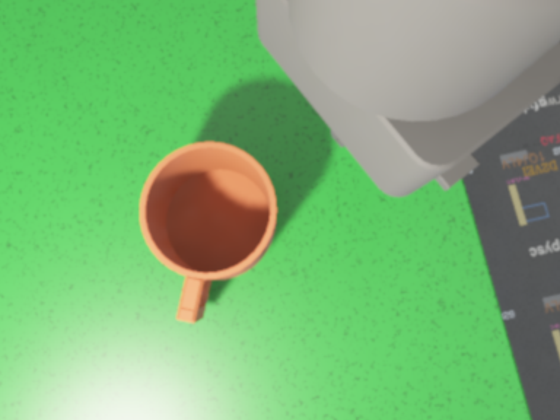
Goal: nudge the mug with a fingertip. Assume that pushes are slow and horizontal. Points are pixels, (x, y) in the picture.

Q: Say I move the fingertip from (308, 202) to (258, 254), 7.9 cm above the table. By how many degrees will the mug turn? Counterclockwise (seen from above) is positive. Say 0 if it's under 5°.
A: -18
